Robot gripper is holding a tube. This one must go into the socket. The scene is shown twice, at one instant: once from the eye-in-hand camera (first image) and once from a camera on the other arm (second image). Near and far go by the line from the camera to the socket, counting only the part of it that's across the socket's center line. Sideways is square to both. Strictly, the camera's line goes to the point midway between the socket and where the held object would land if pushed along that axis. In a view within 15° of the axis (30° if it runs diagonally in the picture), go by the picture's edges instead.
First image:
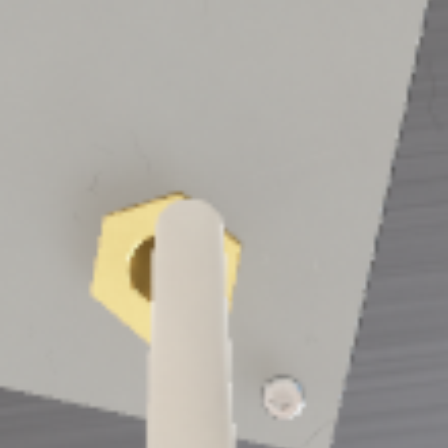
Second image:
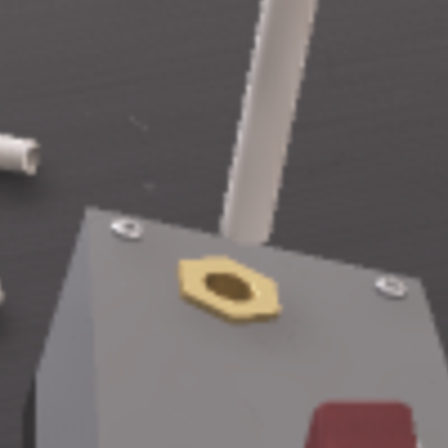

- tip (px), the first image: (189, 232)
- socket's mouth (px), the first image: (164, 270)
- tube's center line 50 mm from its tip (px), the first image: (190, 433)
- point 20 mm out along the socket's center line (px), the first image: (132, 336)
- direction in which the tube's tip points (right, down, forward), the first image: [-0.01, -0.37, 0.93]
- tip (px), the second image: (244, 232)
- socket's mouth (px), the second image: (229, 285)
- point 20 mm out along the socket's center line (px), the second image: (274, 159)
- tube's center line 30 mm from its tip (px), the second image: (286, 20)
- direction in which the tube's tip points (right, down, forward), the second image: [-0.10, 0.85, 0.51]
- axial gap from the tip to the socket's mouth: 13.0 mm
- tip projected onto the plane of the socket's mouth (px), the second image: (215, 315)
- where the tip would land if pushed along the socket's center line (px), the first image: (207, 194)
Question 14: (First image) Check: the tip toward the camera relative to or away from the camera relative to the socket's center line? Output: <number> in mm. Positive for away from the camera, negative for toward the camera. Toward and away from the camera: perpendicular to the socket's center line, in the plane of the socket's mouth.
-8.8
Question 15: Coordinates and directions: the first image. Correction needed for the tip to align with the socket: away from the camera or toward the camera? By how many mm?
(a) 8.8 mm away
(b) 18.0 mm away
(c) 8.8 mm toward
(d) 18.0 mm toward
a
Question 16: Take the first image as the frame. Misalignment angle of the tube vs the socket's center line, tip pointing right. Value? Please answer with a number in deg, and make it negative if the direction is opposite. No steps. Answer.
-7
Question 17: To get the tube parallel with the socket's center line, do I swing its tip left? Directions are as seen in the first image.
no
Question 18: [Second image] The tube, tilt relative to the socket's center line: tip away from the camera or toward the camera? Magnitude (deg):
away, 3 degrees
